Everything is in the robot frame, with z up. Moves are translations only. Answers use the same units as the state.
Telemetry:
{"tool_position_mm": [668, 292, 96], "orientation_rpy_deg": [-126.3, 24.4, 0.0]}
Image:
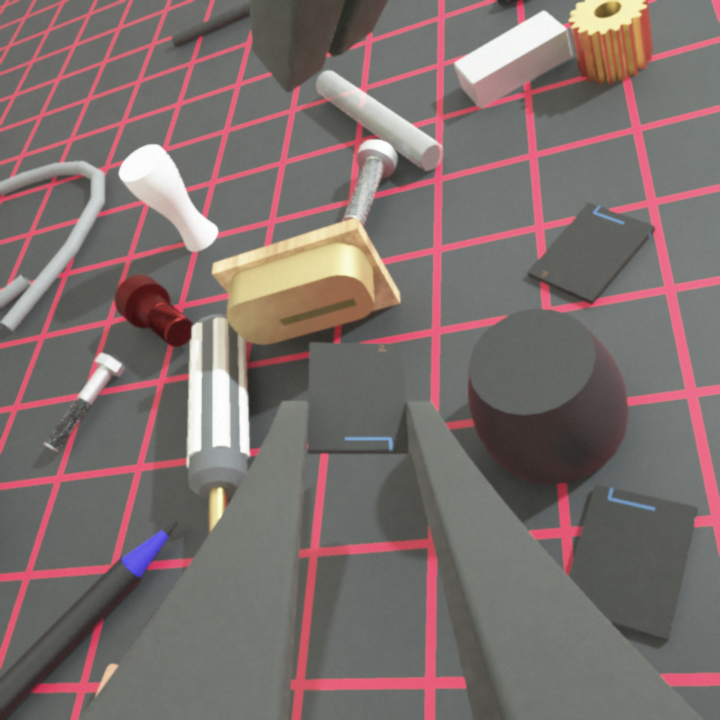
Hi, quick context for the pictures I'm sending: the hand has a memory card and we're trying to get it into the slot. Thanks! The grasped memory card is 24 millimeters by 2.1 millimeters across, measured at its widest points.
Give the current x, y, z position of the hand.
[668, 292, 96]
